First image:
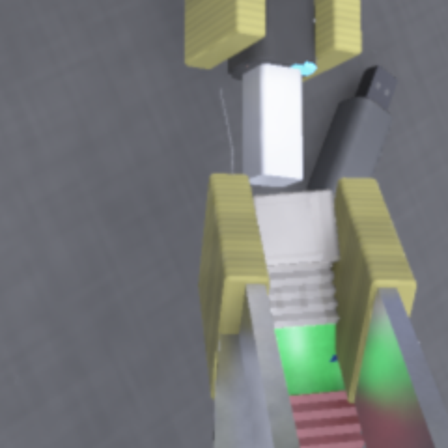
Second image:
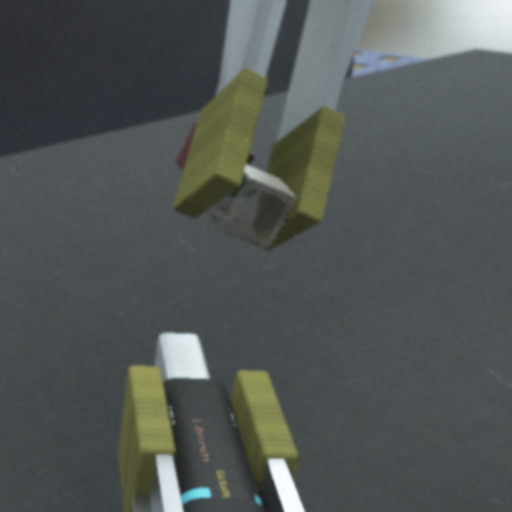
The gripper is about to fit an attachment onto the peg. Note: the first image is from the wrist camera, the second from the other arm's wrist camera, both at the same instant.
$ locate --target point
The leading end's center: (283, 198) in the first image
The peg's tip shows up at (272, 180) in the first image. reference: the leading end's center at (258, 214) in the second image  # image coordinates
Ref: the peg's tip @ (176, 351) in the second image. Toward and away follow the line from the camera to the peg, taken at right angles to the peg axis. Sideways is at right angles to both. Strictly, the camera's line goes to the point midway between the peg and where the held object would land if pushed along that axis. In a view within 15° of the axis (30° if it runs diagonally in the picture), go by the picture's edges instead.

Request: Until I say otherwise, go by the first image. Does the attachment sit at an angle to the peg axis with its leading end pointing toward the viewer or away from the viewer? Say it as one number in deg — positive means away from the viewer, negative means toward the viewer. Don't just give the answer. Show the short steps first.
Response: If it were straight, the attachment would be seen about 79° from end-on
It's seen about 83° from end-on
Its rear end leans 83 - 79 = 4° away from the viewer, so its leading end points toward the viewer
So: -4
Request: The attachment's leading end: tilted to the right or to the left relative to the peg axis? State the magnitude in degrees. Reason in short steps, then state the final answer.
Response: Leading end at (283, 198)
30 mm back along its center line: (303, 379)
If it were straight, that would be at (285, 379)
The difference has a component of 18.5 px to the right
At about 6.18 px/mm, that's 18.5 / 6.18 = 3.0 mm
Its rear end leans asin(3.0 / 30) = 6° that way, so its leading end points to the left
So: Left, 6°
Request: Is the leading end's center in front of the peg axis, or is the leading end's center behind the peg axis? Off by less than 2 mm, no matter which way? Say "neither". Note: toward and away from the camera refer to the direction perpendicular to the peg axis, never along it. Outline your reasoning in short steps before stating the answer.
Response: The first image: leading end at (283, 198), peg at (272, 180)
The second image: leading end at (258, 214), peg at (176, 351)
Let g be the gap along the axis, d the offset away from the first image's camera, and s the offset to the right in the first image
s ≈ 2.0 mm
In the first image it looks 3.0 mm out along the axis: 0.98 g + 0.21 d = 3.0
In the second image it looks 25.1 mm across the axis (right is positive): -0.75 d - 0.66 s = 25.1
Solving: g = 10.6 mm, d = -35.2 mm
So: In front
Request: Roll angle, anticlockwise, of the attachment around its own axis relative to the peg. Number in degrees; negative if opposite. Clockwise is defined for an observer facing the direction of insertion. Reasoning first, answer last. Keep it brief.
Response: Across its leading end, its midline runs from (242, 201) to (324, 195)
Matched to the peg, that would run from (247, 199) to (318, 197)
So it's rolled about 20° anticlockwise
So: 20
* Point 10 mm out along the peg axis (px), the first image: (272, 229)
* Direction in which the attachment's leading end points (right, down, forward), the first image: [-0.09, -0.98, 0.18]
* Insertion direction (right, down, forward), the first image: [0.02, -0.97, 0.23]
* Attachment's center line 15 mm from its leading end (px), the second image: (239, 190)
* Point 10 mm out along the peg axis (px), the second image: (172, 330)
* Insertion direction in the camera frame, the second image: [0.03, 0.53, -0.85]
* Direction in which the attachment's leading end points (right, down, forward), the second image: [0.15, 0.53, -0.84]
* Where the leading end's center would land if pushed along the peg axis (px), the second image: (268, 233)
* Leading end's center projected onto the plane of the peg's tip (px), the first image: (282, 137)
